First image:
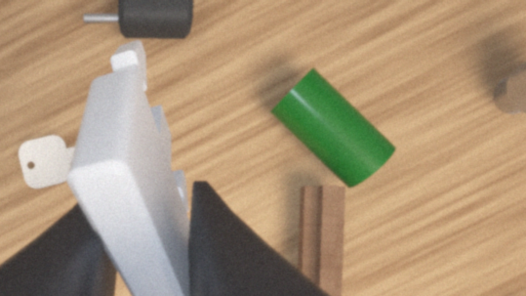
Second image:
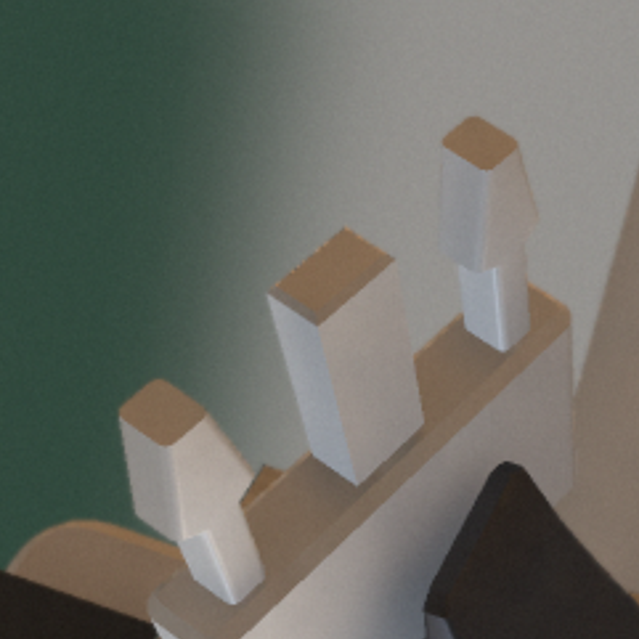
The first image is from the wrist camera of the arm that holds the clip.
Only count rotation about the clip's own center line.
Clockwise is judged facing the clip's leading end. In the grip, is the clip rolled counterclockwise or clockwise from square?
clockwise
